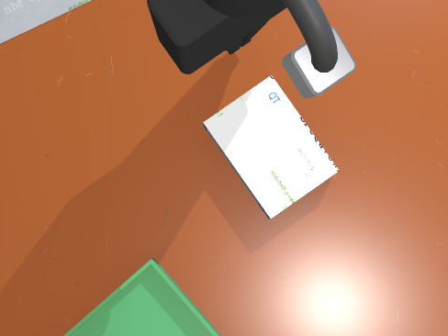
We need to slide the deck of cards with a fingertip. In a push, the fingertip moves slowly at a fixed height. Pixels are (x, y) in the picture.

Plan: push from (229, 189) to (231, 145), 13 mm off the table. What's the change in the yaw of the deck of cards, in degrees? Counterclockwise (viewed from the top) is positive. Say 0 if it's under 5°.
-20

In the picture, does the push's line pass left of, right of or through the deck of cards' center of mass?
Left of it

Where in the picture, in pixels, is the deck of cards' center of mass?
(269, 148)

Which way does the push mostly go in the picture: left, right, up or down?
up
